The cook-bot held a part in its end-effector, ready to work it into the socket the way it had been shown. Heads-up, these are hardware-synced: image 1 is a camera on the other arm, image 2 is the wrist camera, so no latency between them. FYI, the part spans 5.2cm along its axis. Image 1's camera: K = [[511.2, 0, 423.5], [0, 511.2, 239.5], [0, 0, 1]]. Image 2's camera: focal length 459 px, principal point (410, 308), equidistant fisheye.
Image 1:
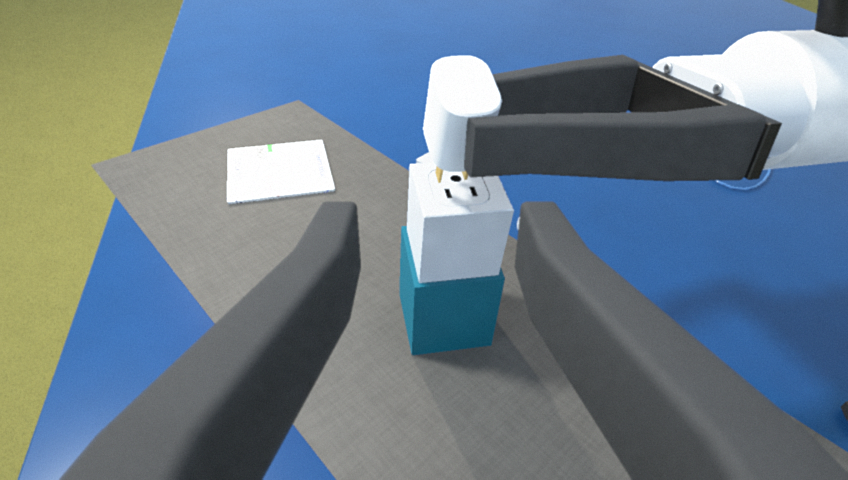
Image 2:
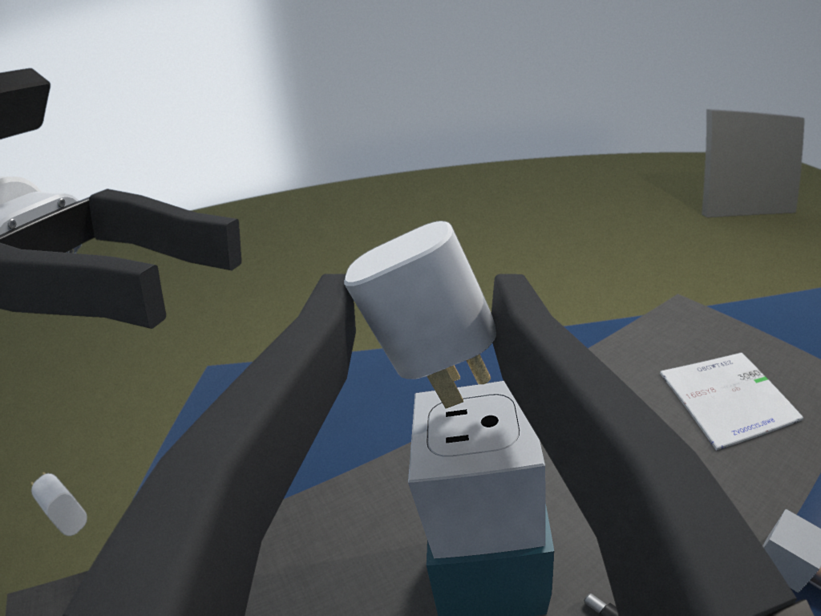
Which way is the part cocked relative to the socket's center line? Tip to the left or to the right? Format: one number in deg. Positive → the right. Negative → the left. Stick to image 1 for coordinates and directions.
-4
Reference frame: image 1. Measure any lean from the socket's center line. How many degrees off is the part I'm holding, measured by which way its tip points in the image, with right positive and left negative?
-4°
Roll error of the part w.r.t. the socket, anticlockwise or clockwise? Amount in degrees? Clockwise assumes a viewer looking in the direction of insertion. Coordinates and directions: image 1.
3 deg anticlockwise
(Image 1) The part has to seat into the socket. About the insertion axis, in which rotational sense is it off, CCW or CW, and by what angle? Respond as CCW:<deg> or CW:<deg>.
CCW:3
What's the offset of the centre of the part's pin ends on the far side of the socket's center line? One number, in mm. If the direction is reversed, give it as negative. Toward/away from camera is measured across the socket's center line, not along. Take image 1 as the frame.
-1.5
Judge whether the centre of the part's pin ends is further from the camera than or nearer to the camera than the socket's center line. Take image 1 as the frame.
Nearer
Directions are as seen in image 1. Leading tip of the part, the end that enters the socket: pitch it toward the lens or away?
Toward the lens
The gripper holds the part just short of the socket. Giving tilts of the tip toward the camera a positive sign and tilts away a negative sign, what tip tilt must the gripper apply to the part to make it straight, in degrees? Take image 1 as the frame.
+14°
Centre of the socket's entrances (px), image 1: (458, 185)
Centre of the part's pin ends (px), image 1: (448, 168)
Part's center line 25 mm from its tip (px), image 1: (456, 131)
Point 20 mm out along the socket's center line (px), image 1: (462, 152)
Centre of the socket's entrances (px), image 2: (472, 423)
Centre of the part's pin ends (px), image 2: (467, 387)
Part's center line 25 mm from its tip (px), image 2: (436, 327)
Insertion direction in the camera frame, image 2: [0.21, 0.87, 0.45]
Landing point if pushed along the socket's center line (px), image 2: (472, 411)
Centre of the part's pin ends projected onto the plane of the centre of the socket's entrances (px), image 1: (446, 186)
